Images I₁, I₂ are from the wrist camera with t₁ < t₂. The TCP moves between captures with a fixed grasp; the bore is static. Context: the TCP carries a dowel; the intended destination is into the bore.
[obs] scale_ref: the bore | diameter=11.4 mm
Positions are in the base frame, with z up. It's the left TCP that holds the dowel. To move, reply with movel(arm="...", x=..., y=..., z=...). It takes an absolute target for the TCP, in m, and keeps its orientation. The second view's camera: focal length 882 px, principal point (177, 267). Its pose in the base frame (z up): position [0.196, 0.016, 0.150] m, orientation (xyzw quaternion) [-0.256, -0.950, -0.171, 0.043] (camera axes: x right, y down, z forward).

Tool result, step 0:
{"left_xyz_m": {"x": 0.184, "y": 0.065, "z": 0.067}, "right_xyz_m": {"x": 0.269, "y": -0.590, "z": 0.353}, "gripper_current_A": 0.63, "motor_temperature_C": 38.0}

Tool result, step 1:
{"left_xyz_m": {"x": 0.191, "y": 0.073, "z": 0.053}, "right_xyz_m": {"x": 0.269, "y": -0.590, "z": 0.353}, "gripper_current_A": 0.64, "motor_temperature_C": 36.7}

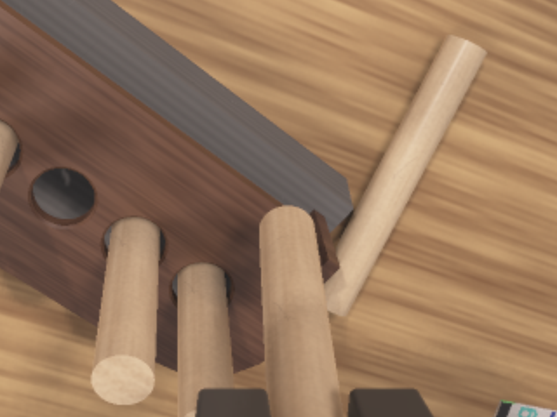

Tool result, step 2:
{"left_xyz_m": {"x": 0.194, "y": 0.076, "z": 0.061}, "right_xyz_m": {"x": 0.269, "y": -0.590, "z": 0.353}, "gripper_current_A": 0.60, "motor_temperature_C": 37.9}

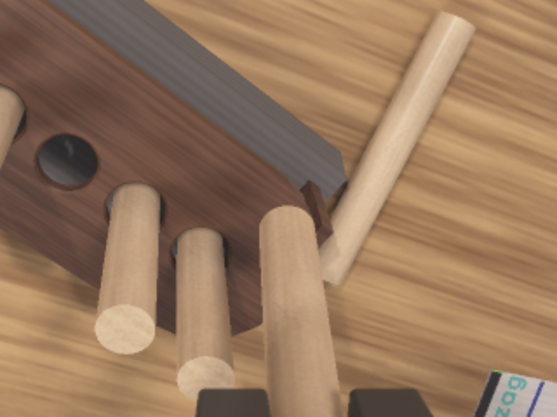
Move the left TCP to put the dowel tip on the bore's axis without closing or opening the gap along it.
movel(arm="left", x=0.226, y=0.056, z=0.055)

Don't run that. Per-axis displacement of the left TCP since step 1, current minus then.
{"x": 0.003, "y": 0.003, "z": 0.008}

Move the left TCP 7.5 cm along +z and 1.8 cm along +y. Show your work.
Now at {"x": 0.194, "y": 0.076, "z": 0.061}
Move by {"x": 0.000, "y": 0.018, "z": 0.075}
x: 0.194 + 0.000 = 0.194
y: 0.076 + 0.018 = 0.094
z: 0.061 + 0.075 = 0.136
Final answer: movel(arm="left", x=0.194, y=0.094, z=0.136)
